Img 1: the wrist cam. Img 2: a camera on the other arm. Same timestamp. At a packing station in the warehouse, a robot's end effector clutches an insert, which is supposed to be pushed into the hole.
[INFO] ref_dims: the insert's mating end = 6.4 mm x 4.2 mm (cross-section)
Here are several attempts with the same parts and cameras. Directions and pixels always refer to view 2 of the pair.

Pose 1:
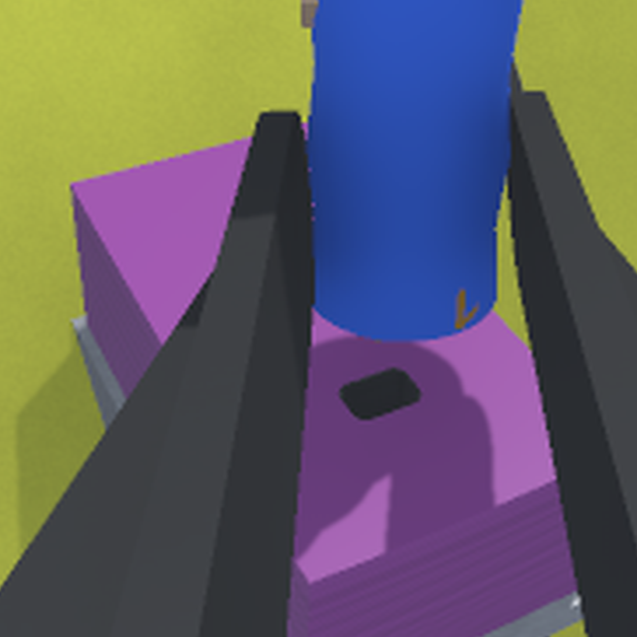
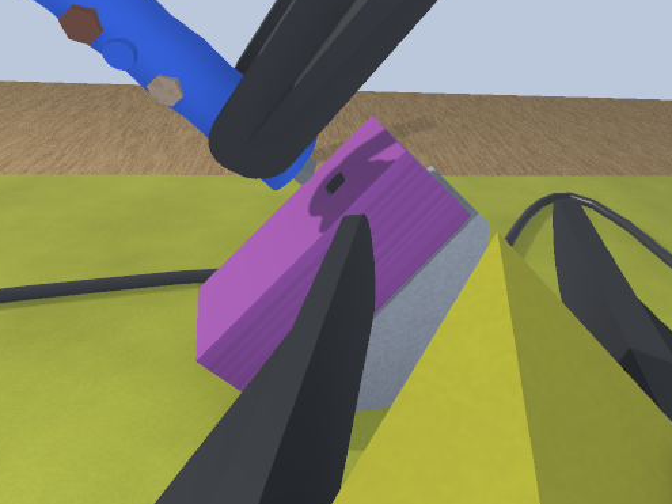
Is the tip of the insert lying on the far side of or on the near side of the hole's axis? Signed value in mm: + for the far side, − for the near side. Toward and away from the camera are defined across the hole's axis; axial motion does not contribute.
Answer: 3.9
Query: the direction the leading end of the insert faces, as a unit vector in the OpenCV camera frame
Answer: [0.67, 0.62, 0.41]

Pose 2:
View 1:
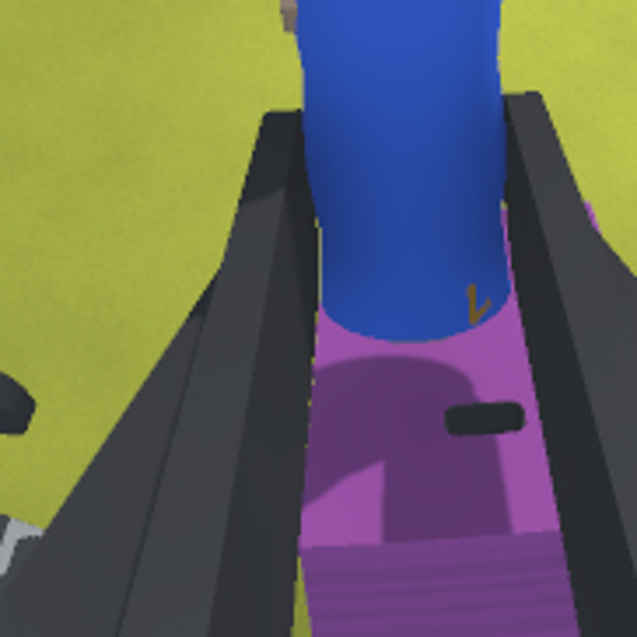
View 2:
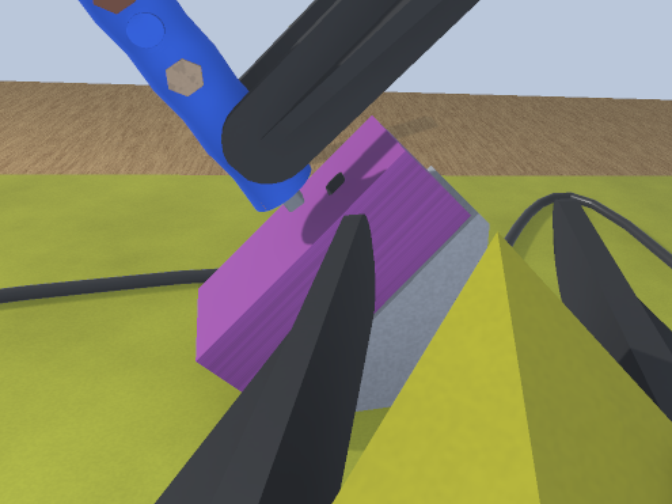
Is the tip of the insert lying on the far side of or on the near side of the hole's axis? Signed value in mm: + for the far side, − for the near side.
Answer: -4.4
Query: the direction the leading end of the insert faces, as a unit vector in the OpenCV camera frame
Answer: [0.52, 0.76, 0.39]
